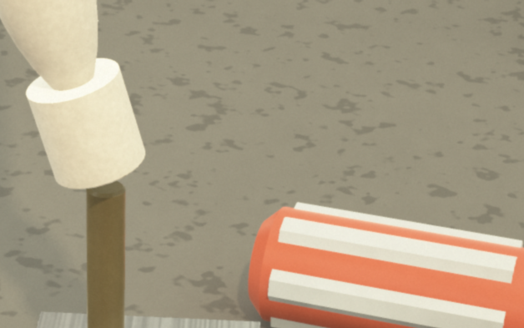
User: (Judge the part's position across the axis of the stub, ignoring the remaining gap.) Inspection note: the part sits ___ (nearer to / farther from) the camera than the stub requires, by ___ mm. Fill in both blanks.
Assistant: Nearer to, 1.1 mm
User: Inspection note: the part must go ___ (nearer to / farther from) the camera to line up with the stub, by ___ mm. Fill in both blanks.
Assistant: Farther from, 1.1 mm
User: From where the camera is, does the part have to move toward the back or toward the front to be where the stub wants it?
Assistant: back
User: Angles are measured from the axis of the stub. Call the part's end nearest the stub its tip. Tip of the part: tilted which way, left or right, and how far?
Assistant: 16° to the right
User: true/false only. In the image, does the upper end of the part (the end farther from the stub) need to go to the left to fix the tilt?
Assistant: false
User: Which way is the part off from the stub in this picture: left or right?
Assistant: left
